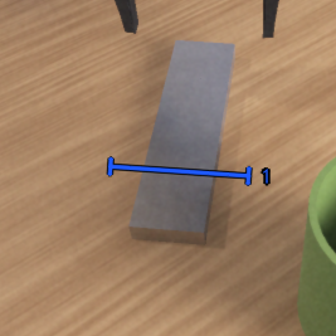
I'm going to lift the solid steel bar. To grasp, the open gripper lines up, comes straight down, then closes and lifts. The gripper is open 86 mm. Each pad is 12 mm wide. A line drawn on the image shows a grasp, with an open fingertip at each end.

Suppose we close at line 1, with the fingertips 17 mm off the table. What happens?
The fingers miss it, and close on air.
